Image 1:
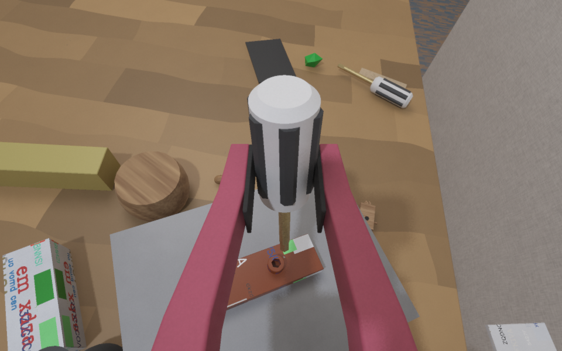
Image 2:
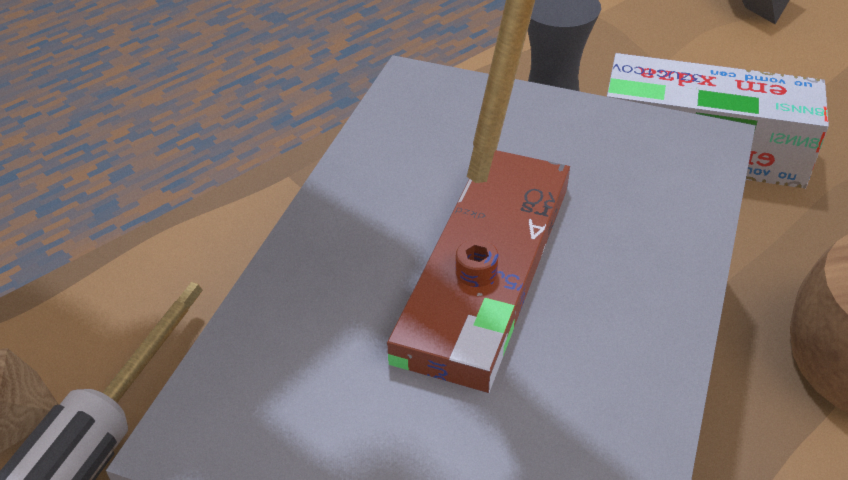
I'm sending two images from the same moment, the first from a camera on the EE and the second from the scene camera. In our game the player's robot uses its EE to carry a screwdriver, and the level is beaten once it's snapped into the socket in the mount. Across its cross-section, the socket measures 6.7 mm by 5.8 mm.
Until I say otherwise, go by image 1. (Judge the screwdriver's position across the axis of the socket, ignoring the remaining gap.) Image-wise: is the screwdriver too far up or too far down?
Too far up
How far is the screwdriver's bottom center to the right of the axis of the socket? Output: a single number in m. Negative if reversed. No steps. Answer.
0.0030
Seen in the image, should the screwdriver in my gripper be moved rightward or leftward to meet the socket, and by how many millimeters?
Leftward, 3.0 mm
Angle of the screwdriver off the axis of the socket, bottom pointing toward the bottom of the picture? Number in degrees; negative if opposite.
7.4
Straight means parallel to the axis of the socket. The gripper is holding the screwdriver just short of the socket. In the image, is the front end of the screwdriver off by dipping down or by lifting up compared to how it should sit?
down
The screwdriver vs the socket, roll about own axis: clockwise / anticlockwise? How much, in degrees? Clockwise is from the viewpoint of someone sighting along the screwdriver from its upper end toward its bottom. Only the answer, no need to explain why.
Clockwise, 22.1 degrees
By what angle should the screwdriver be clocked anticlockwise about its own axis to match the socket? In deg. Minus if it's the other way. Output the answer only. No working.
22.1
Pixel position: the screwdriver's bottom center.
(284, 247)
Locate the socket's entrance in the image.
(276, 263)
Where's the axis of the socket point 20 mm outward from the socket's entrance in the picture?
(278, 254)
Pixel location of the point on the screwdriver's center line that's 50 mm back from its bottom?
(284, 201)
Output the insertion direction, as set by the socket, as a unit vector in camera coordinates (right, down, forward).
[-0.09, 0.51, 0.85]
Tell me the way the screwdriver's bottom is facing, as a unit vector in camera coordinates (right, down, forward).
[0.00, 0.62, 0.78]
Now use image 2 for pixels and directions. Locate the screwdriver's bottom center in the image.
(477, 176)
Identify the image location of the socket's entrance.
(477, 253)
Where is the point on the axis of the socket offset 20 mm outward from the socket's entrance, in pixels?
(479, 197)
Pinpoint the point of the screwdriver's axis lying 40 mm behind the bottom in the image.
(511, 37)
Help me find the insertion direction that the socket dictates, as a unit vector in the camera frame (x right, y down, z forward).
[0.01, 0.71, 0.70]
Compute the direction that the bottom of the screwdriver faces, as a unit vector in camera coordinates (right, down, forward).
[-0.14, 0.69, 0.71]
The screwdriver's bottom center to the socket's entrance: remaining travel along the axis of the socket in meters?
0.0299 m
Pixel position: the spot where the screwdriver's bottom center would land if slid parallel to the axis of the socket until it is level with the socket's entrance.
(474, 262)
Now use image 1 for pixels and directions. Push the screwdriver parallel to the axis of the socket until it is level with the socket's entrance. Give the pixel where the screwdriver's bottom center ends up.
(280, 260)
